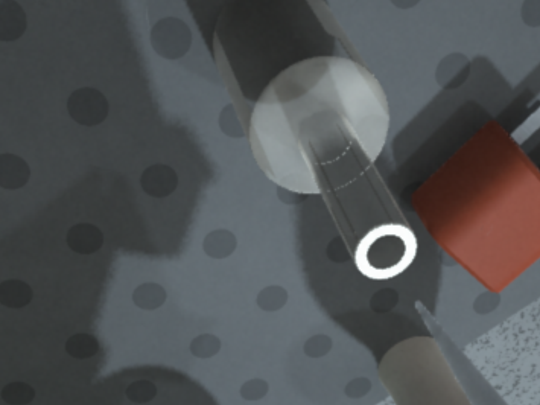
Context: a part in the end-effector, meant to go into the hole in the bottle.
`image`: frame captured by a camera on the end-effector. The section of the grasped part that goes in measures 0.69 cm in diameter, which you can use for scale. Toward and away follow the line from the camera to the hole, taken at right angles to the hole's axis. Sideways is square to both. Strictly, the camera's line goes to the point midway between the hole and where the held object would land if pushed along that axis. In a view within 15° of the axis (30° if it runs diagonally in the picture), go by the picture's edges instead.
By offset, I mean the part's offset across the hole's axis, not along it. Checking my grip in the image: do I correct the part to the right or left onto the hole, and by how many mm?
Left, 0.8 mm
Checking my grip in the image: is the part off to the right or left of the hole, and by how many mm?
Right, 0.8 mm
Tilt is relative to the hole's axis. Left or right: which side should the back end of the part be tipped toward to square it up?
Left
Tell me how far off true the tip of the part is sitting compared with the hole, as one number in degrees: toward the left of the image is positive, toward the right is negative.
3.8°
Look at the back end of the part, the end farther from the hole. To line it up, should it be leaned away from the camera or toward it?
Away
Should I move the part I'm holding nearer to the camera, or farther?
I should move it nearer.
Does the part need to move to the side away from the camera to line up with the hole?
No
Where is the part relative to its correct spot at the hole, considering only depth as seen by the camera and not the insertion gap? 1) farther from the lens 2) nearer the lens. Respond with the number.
1
